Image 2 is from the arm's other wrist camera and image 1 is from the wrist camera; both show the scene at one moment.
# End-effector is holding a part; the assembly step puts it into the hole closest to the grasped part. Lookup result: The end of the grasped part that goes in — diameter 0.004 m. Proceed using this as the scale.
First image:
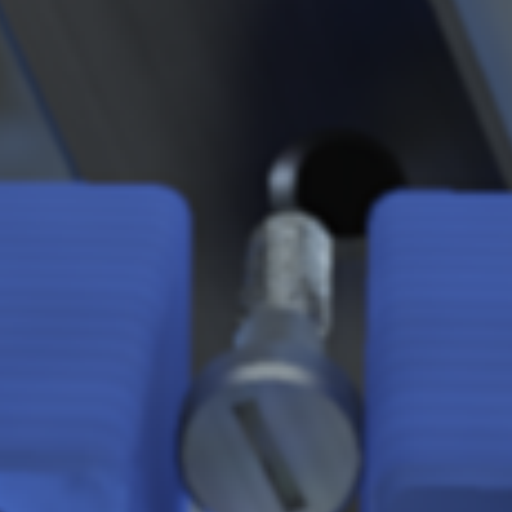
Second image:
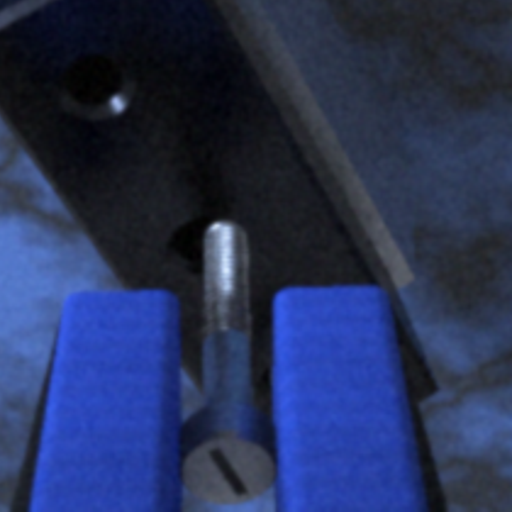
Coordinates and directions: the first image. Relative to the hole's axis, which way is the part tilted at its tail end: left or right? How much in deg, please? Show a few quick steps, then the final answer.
Tip at [289, 250]
20 mm back along its center line: [273, 419]
If it were straight, that would be at [184, 409]
The difference has a component of 87.5 px right
At about 24.18 px/mm, that's 87.5 / 24.18 = 3.6 mm
Its tail end leans asin(3.6 / 20) = 10° that way, so its tip points left
Final answer: right, 10°
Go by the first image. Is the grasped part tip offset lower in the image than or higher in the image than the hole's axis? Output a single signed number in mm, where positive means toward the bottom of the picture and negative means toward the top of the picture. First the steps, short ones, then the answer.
Tip at [289, 250], hole at [339, 195]
Gap along the axis ≈ 2.0 mm
Pushed straight in, it lands at [297, 238]
Its miss has a component of 45.7 px toward the bottom of the picture
Scale that way ≈ 19.3 px/mm
Offset = 45.7 / 19.3 = 2.4 mm
Final answer: 2.4
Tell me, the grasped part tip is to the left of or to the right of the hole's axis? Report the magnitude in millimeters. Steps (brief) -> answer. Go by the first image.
Tip at [289, 250], hole at [339, 195]
Gap along the axis ≈ 2.0 mm
Pushed straight in, it lands at [297, 238]
Its miss has a component of 41.6 px left
Scale that way ≈ 20.08 px/mm
Offset = 41.6 / 20.08 = 2.1 mm
Final answer: left, 2.1 mm
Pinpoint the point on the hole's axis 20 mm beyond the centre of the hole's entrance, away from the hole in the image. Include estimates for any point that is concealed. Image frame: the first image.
[245, 342]
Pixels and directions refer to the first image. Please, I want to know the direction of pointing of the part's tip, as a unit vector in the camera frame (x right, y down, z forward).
[0.05, -0.41, 0.91]
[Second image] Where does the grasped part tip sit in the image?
[225, 237]
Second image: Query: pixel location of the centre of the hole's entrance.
[201, 245]
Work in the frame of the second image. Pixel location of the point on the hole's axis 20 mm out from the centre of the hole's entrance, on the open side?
[243, 430]
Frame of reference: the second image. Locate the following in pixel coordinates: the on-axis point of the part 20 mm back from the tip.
[227, 428]
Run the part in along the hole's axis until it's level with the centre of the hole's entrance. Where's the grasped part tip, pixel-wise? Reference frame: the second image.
[222, 222]
